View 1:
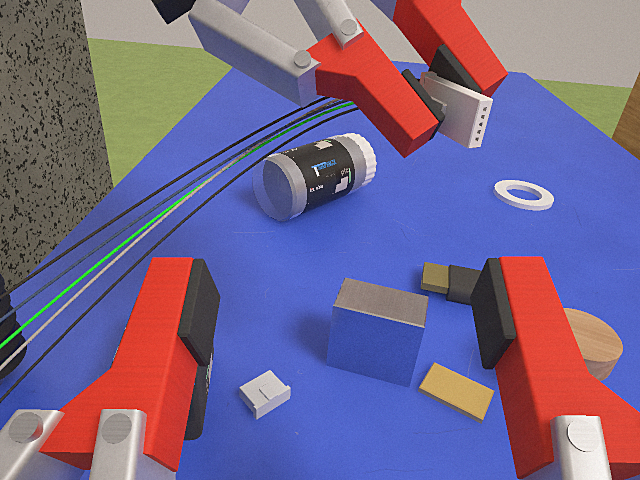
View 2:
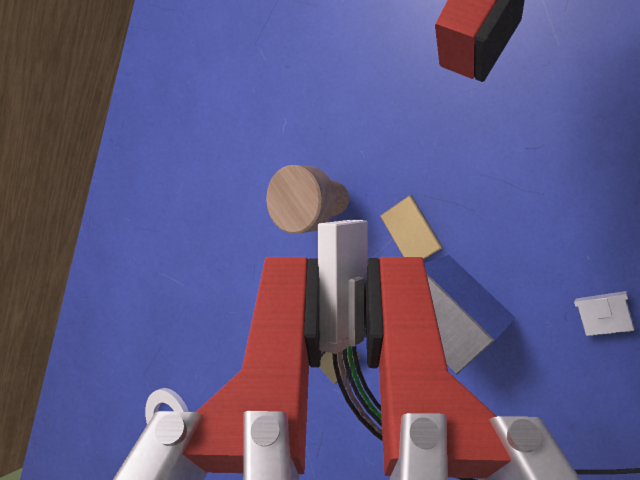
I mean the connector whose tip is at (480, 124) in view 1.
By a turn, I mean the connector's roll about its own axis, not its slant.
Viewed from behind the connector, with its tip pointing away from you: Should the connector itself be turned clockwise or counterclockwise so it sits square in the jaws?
Clockwise

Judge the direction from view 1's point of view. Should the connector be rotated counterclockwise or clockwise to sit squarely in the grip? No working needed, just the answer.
Counterclockwise

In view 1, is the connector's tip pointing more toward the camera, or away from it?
Toward
